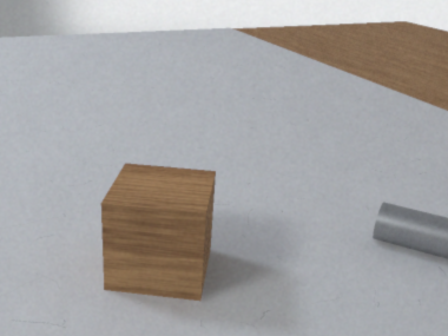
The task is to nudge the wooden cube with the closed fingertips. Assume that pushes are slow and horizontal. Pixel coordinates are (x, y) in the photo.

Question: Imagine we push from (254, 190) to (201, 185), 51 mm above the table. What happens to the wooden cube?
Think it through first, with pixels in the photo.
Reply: In the photo, it goes mostly left.
The center of mass is at (161, 229). Projected to the push's height, it's at (161, 195).
The push's line passes above the center of mass.
Pushing left, above the center of mass, turns it counterclockwise.
Answer: It slides, and turns counterclockwise by about 10° (seen from above).
